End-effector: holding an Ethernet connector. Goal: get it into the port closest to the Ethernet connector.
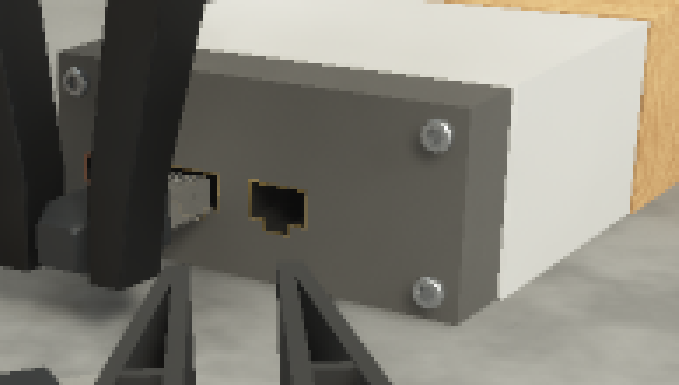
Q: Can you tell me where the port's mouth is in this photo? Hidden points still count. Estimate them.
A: (191, 187)
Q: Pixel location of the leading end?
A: (186, 190)
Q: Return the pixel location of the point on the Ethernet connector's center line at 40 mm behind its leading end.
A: (59, 245)
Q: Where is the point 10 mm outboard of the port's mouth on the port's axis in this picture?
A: (161, 200)
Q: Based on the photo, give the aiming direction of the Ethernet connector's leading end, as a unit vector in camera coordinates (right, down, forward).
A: [0.66, -0.31, 0.68]
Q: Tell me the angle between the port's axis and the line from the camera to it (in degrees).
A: 38 degrees
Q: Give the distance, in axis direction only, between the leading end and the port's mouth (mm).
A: 1.3 mm
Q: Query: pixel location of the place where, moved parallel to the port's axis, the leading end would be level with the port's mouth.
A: (190, 188)
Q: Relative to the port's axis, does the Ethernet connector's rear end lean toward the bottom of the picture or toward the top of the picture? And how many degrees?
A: 0 degrees
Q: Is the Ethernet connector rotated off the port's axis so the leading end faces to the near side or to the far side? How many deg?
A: 0 degrees
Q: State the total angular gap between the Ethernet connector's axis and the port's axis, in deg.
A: 0 degrees
